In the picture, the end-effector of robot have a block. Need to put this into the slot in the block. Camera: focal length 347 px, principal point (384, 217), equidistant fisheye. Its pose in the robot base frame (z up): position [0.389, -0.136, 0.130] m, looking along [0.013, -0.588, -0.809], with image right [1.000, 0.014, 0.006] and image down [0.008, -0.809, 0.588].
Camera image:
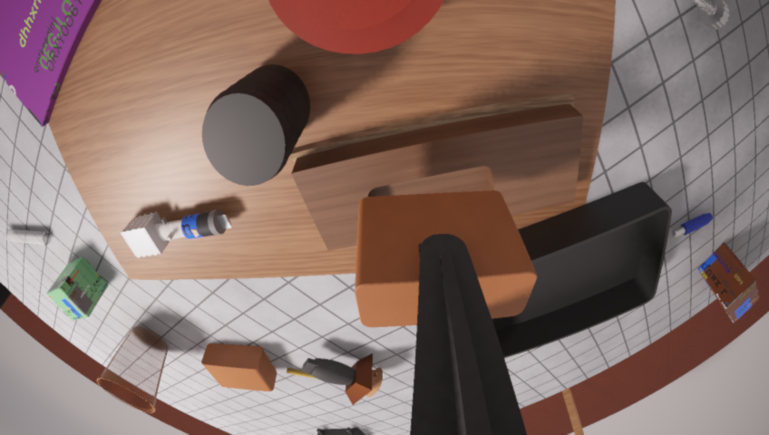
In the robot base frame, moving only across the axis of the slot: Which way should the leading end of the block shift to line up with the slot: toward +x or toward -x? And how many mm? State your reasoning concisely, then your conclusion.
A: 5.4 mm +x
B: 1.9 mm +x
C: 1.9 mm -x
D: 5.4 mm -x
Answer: Move to the right ≈ 2.3 mm, along [0.97, 0.26, 0.00]
Move further from the camera ≈ 12.0 mm, along [0.26, -0.96, -0.08]
x: 2.3 × 0.97 + 12.0 × 0.26 = 5.4 mm
Answer: A

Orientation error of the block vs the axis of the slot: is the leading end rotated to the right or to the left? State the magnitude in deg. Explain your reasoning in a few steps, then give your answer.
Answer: Leading end at (431, 216)
10 mm back along its center line: (434, 234)
If it were straight, that would be at (434, 234)
The difference has a component of 0.0 px to the right
At about 2.69 px/mm, that's 0.0 / 2.69 = 0.0 mm
Its back end leans asin(0.0 / 10) = 0° that way
Answer: 0°

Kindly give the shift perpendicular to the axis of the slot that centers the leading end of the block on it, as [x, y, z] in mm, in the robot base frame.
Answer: [5.3, -11.0, -0.9]

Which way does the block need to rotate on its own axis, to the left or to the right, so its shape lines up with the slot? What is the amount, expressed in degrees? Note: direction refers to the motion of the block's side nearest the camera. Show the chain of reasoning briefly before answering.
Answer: Across its leading end, its midline runs from (360, 220) to (498, 213)
Matched to the slot, that would run from (363, 230) to (499, 203)
So it's rolled about 10° to the right
Answer: Left, 10°

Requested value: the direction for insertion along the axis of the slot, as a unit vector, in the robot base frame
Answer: [-0.02, 0.07, -1.00]

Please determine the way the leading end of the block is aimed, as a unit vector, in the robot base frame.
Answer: [-0.02, 0.07, -1.00]

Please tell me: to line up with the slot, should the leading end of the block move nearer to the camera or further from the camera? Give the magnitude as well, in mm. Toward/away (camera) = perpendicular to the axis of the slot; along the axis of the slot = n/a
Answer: Further, 12.0 mm

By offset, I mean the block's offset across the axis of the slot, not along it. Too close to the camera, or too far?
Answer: Too close.

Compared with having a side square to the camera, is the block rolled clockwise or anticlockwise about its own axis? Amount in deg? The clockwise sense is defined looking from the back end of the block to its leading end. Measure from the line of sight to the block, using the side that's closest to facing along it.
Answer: Clockwise, 10°
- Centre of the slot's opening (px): (433, 199)
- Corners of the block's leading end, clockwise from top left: (357, 196), (503, 189), (494, 234), (363, 242)
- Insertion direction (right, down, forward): [-0.02, -0.65, 0.76]
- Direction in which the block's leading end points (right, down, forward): [-0.02, -0.65, 0.76]
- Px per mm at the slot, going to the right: 2.1
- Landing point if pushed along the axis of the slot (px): (424, 180)
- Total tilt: 0°
